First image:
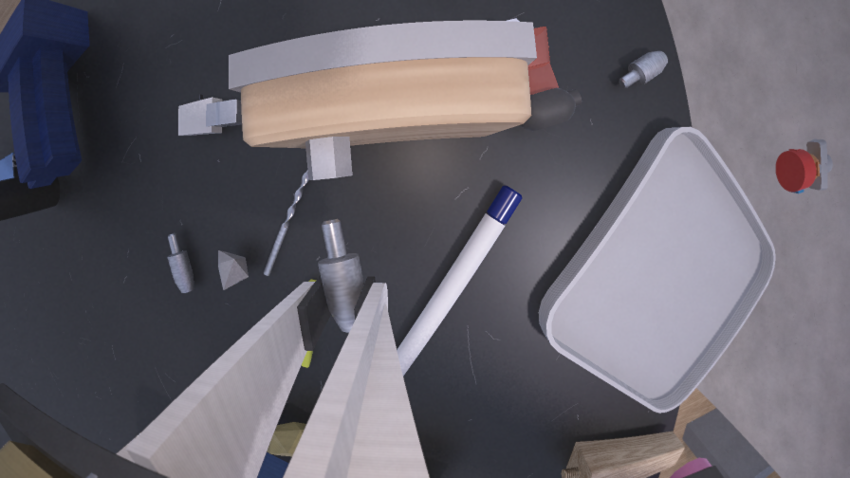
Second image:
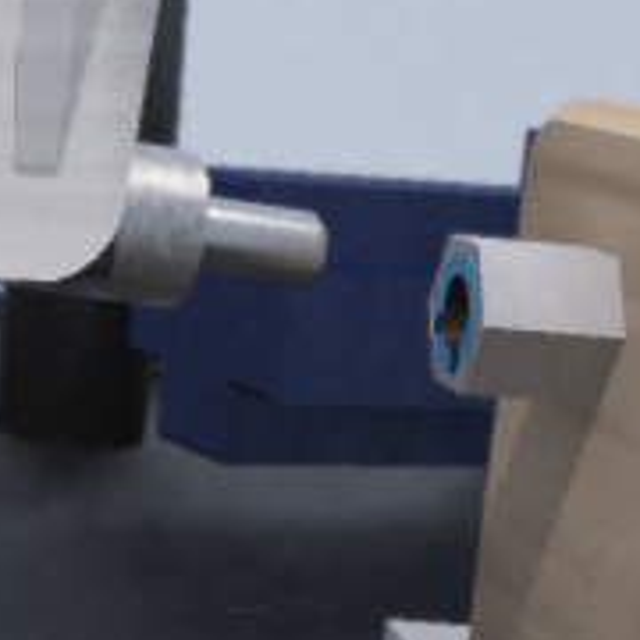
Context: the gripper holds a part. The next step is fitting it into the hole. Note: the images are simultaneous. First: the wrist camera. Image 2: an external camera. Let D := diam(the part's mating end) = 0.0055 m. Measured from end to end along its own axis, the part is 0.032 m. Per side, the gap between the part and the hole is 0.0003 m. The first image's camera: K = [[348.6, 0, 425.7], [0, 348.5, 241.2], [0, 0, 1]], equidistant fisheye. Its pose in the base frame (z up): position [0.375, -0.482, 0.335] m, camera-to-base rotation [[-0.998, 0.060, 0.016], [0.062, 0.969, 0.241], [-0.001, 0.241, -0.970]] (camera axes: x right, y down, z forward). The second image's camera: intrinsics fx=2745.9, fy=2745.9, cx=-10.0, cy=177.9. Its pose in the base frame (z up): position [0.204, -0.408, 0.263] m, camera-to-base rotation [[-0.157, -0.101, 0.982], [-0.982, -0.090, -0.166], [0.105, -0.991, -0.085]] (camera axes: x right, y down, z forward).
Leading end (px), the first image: (330, 219)
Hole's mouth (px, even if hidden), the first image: (330, 177)
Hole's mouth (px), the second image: (455, 313)
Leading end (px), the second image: (316, 250)
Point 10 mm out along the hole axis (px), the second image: (329, 302)
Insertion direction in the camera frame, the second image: [0.98, 0.09, 0.17]
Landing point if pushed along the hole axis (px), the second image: (461, 263)
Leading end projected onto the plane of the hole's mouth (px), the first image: (326, 178)
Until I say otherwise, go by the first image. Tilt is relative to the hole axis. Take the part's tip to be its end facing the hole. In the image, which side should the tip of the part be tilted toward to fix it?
Right
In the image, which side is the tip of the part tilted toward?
Left
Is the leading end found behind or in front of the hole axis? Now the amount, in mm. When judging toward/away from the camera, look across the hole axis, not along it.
In front, 4 mm
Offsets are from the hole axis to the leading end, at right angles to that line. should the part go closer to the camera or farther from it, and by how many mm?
farther from the camera, 4 mm
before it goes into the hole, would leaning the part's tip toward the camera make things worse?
no
